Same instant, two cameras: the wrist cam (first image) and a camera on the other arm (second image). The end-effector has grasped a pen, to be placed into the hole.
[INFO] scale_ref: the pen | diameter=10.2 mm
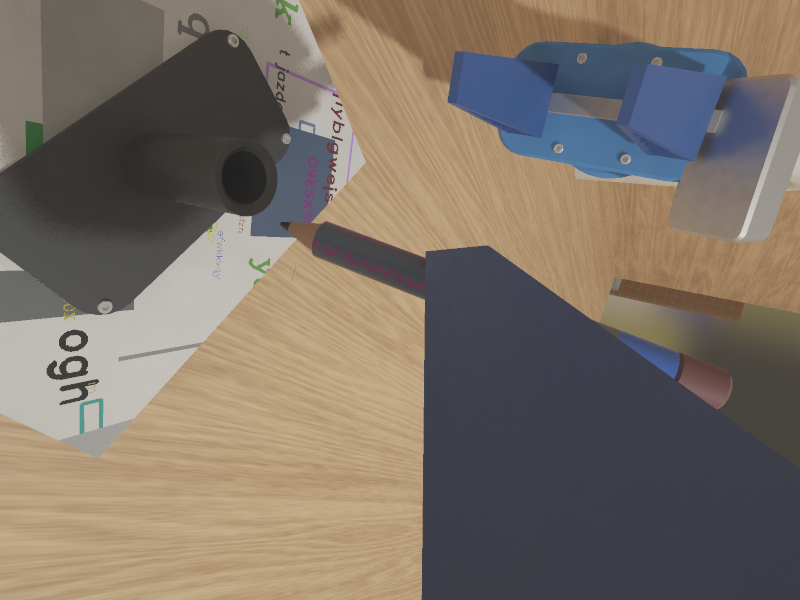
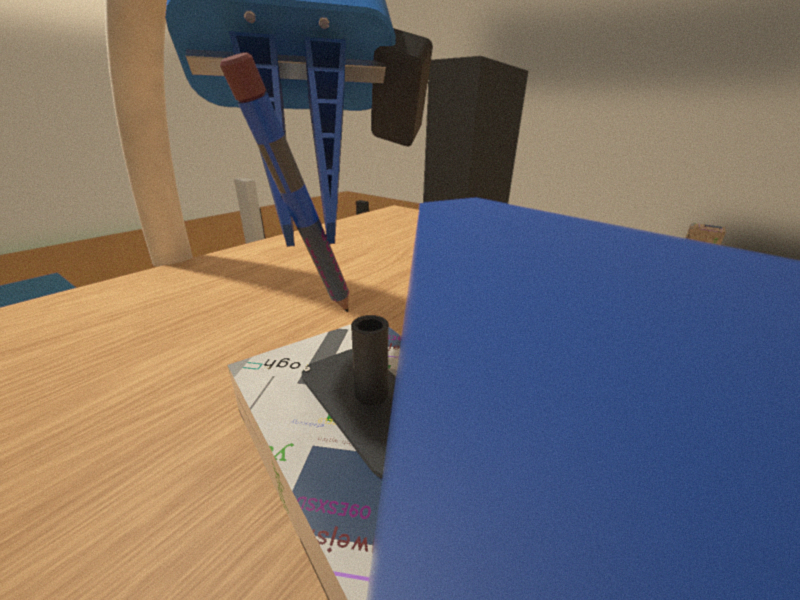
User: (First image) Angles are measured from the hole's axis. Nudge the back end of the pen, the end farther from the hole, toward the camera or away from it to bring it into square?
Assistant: Toward the camera

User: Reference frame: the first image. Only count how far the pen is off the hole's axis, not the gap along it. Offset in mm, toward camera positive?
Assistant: -5.5 mm

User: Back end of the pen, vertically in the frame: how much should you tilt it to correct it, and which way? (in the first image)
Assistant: 9°, up

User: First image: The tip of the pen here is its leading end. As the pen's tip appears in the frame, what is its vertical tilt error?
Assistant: Tip tilted up

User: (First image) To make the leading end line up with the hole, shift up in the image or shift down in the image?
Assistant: Up
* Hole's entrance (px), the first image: (248, 178)
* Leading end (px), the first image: (281, 223)
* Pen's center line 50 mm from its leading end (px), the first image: (449, 288)
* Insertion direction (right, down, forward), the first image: [-0.81, -0.24, 0.54]
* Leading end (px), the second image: (347, 311)
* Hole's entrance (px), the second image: (369, 323)
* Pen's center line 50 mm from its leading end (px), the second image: (312, 232)
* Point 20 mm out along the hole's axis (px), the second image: (369, 290)
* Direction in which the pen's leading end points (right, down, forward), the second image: [0.20, 0.69, 0.69]
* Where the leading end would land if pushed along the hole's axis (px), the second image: (348, 326)
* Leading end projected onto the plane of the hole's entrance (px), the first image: (260, 219)
